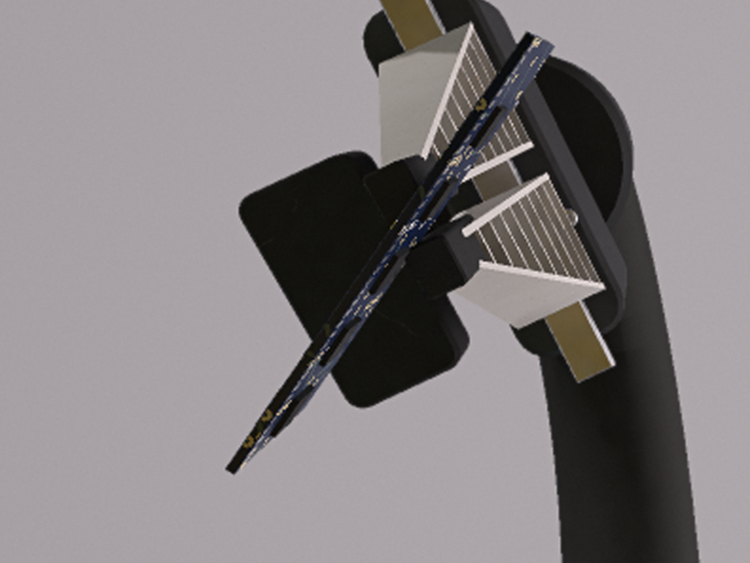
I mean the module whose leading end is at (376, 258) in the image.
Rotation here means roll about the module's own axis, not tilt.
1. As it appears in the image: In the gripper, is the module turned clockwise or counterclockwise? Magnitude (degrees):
Counterclockwise, 29.0°
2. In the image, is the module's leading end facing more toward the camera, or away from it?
Toward
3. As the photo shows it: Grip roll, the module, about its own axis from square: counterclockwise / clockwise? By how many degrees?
Counterclockwise, 29.0°
